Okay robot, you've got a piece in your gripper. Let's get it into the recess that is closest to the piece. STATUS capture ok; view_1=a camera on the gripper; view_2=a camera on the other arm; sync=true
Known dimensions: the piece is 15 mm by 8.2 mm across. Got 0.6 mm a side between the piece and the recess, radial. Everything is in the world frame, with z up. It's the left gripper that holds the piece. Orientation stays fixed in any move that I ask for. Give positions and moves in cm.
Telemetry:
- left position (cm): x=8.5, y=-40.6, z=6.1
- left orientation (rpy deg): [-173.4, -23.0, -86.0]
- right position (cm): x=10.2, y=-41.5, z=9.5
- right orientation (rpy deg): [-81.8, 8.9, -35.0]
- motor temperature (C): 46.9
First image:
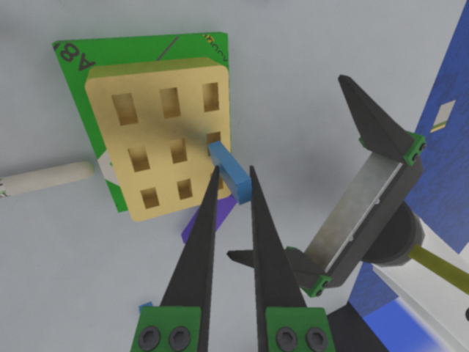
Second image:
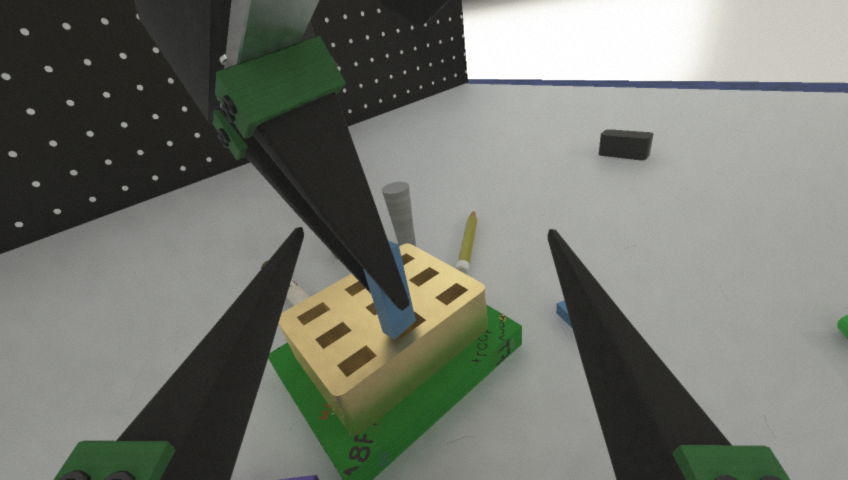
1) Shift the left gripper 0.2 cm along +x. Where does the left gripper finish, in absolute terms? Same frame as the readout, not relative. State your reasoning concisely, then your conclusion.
Now at x=8.5, y=-40.6, z=6.1
Move by x=0.2, y=0.0, z=0.0
x: 8.5 + 0.2 = 8.7
y: -40.6 + 0.0 = -40.6
z: 6.1 + 0.0 = 6.1
Final answer: x=8.7, y=-40.6, z=6.1
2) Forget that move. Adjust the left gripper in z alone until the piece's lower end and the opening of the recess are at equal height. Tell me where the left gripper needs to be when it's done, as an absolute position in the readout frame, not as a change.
x=8.5, y=-40.6, z=5.9
